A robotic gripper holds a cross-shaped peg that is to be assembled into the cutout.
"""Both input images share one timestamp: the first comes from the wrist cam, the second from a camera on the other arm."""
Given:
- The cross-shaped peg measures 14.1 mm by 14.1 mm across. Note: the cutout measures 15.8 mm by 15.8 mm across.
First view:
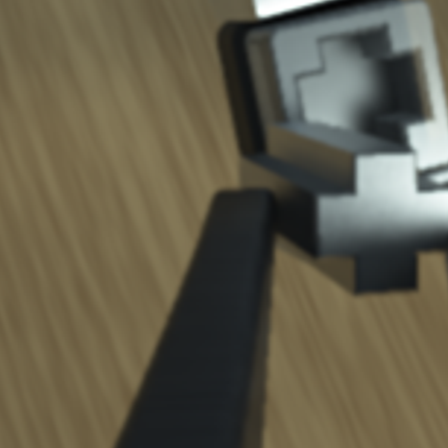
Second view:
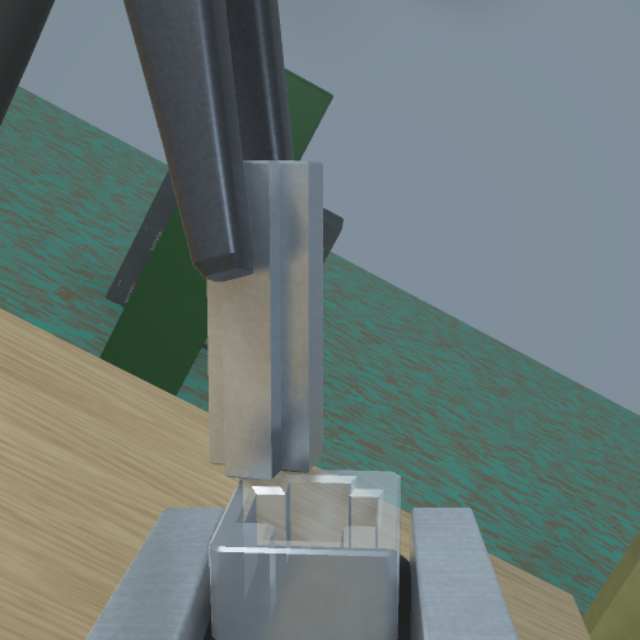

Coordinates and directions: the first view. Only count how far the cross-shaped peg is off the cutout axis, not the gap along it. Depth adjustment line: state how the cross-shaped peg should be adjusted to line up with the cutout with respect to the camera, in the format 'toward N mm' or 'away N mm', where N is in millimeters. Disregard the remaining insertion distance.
away 7.0 mm
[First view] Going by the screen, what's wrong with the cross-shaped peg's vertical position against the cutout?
It's low
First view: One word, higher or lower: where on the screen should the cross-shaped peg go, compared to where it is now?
higher
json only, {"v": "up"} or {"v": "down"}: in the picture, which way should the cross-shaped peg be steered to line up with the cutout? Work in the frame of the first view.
{"v": "up"}
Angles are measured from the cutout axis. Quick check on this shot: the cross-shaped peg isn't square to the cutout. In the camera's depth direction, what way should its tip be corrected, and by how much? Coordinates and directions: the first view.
Toward the camera, 3°
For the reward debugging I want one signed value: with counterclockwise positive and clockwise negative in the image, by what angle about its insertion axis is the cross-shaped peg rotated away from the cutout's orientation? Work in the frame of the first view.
-10°
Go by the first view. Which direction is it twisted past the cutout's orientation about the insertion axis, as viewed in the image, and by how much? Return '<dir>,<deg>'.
clockwise,10
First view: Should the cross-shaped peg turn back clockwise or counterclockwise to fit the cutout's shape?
counterclockwise
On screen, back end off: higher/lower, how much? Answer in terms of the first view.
Lower, 2°
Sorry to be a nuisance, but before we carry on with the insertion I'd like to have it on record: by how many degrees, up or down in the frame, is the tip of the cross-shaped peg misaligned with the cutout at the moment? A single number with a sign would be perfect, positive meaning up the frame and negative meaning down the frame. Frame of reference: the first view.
+2°
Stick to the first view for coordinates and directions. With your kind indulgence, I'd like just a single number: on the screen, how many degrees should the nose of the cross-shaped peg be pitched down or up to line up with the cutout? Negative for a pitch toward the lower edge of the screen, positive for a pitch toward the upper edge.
-2°
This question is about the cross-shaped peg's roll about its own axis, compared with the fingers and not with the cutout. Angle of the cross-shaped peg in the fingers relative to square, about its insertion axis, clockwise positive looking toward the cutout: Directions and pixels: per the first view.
+2°
